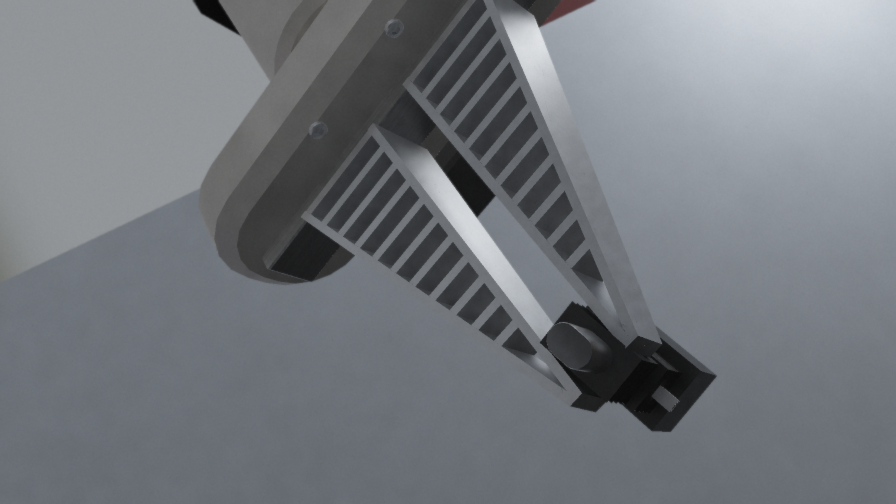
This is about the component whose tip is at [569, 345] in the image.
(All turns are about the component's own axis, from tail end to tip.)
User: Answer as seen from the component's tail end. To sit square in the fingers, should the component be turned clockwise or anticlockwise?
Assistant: anticlockwise
